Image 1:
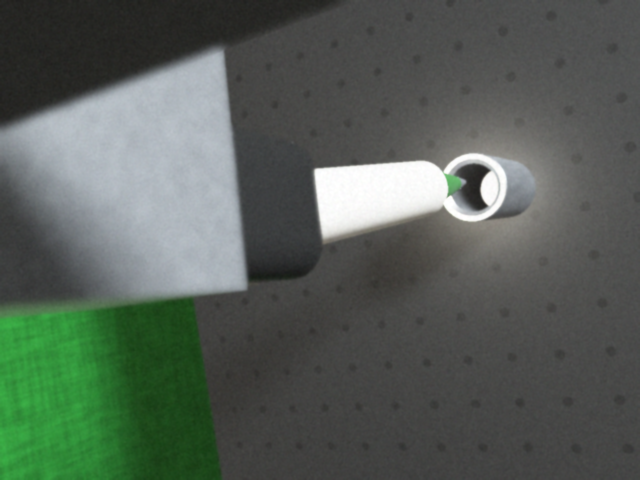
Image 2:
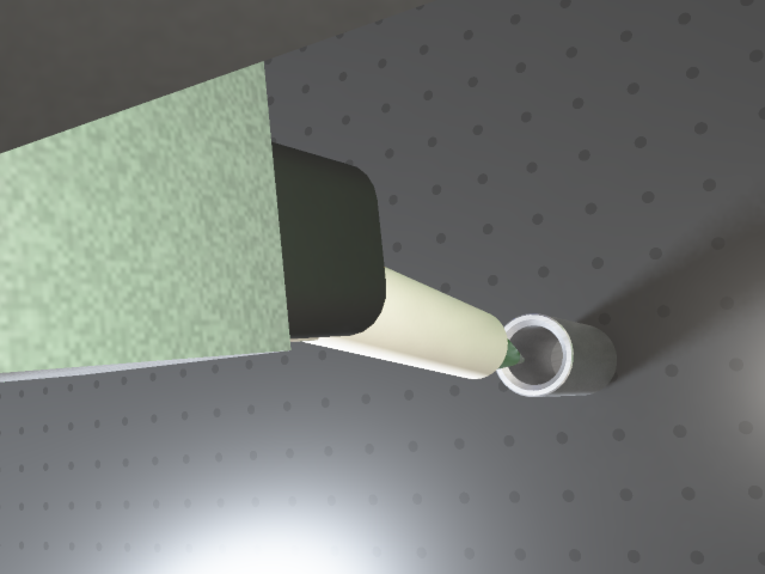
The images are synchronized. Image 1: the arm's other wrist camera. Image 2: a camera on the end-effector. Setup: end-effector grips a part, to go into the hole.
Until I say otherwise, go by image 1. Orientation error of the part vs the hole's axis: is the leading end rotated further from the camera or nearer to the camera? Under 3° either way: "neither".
neither

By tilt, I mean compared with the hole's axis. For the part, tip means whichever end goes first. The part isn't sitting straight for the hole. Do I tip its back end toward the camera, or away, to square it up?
Toward

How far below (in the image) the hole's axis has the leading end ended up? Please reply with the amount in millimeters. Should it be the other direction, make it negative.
-1.5

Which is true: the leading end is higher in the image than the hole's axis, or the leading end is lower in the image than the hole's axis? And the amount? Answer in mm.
higher, 1.5 mm

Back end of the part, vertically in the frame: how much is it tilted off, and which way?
5°, down

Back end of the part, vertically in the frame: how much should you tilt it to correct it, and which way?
5°, up

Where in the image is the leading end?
(463, 182)

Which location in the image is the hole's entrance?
(471, 187)

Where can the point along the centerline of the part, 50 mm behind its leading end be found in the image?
(392, 194)

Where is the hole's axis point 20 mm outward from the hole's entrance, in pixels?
(451, 186)

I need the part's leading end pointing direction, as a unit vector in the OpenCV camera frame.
[0.53, -0.14, 0.84]

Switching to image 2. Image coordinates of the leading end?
(521, 360)

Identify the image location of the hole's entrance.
(531, 354)

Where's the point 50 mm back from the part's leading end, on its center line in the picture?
(444, 334)

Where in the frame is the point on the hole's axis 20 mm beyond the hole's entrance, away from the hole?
(503, 352)

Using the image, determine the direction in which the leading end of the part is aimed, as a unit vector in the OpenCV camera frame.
[0.46, 0.18, 0.87]

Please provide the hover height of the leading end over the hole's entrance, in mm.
7.8 mm

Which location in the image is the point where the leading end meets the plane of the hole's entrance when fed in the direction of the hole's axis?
(532, 360)

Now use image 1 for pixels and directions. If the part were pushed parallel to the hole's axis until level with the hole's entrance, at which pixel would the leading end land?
(471, 182)

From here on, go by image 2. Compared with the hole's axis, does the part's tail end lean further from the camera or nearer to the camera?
nearer

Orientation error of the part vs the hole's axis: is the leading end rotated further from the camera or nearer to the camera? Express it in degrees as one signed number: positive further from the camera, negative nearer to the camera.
2
